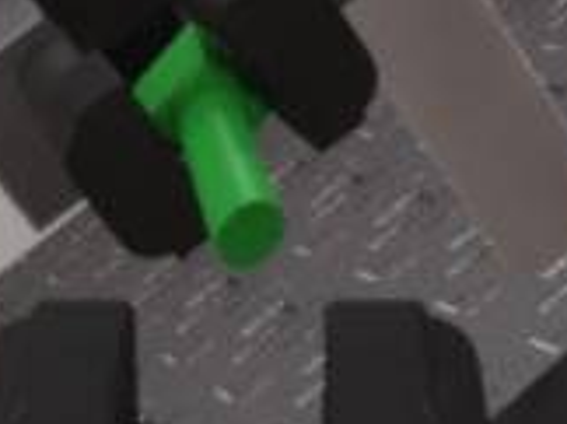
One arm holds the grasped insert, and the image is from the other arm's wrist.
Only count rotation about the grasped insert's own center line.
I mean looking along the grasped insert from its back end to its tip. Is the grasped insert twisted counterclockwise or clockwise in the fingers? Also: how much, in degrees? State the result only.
Clockwise, 15°

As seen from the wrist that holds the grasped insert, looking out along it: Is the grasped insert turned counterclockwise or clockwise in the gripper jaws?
Clockwise

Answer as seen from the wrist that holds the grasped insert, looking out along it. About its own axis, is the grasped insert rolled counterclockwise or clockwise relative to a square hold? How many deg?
Clockwise, 15°

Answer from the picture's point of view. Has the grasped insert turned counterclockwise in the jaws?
Yes
